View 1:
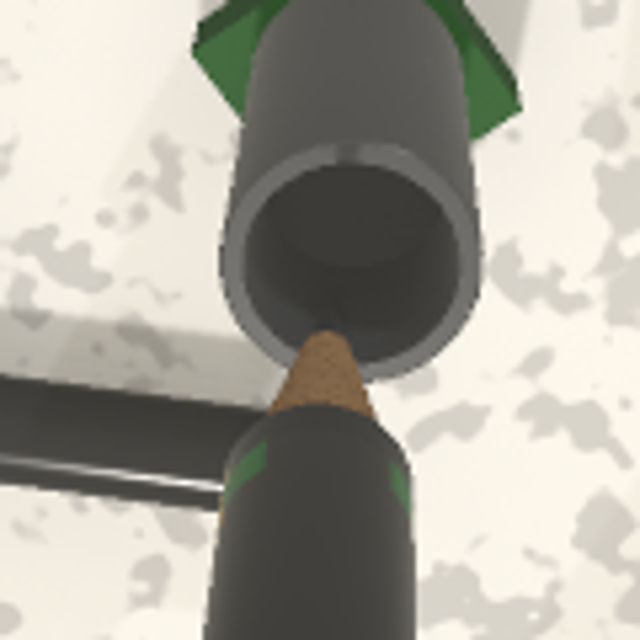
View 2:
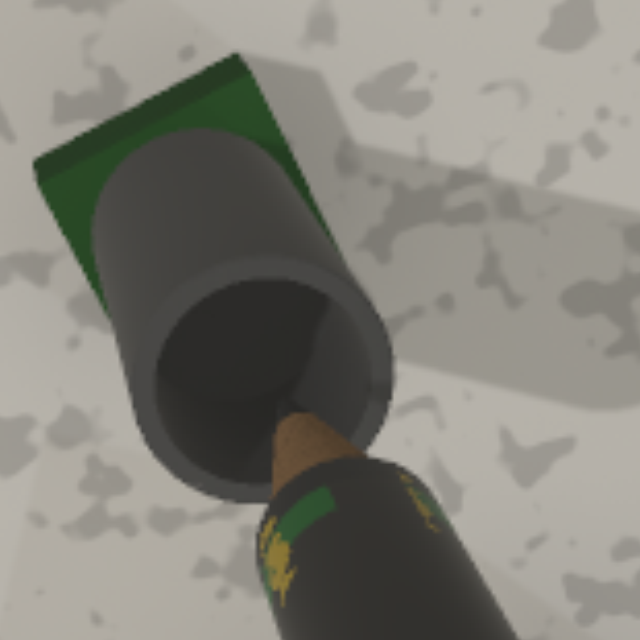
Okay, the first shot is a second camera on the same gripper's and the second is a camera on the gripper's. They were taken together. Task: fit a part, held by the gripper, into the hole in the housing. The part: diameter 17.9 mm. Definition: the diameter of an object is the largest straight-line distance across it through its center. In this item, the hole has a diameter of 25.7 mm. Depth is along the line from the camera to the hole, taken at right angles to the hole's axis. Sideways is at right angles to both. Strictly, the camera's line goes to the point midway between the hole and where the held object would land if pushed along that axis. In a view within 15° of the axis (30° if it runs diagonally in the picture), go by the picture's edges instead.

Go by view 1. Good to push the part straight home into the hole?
Yes. It's lined up and straight, so guide it straight in.
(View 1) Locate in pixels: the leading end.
(328, 316)
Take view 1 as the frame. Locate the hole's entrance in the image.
(351, 266)
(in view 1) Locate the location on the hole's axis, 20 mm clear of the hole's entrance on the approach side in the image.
(349, 336)
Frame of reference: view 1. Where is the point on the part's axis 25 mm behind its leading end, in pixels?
(322, 416)
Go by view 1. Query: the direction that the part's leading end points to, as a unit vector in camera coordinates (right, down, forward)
[0.02, -0.39, 0.92]
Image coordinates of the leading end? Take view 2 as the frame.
(286, 405)
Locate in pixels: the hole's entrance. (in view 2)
(263, 383)
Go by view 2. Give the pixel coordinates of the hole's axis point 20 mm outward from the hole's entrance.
(288, 441)
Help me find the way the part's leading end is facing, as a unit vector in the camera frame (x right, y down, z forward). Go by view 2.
[0.00, -0.36, 0.93]
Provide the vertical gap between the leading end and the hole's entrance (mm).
14.9
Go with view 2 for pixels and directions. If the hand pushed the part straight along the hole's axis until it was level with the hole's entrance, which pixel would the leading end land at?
(267, 364)
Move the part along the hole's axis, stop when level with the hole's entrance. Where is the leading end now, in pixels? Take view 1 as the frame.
(330, 265)
